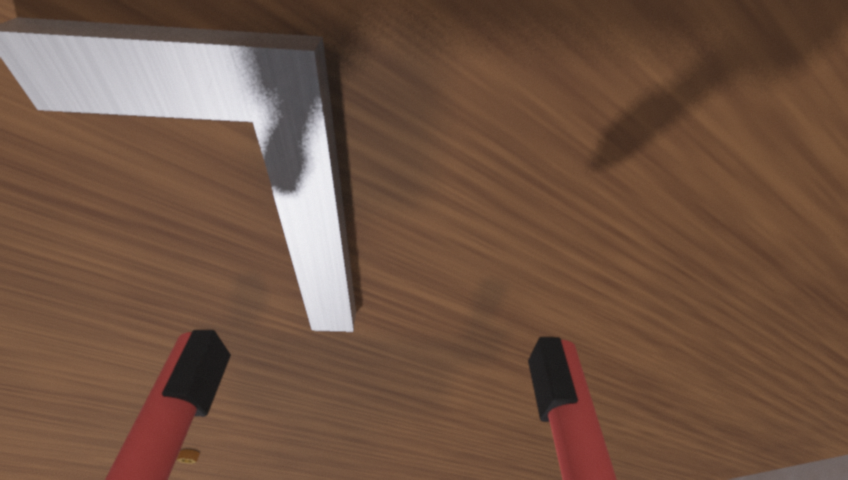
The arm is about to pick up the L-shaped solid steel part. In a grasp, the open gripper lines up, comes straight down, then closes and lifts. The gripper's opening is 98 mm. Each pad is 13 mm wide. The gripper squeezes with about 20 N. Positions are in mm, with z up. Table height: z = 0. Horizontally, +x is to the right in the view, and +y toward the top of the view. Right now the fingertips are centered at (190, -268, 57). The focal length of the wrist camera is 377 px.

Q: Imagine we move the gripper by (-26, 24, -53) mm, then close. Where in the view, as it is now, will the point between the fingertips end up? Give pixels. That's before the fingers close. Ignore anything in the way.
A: (317, 184)

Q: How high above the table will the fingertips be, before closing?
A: 4 mm

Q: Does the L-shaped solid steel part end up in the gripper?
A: Yes
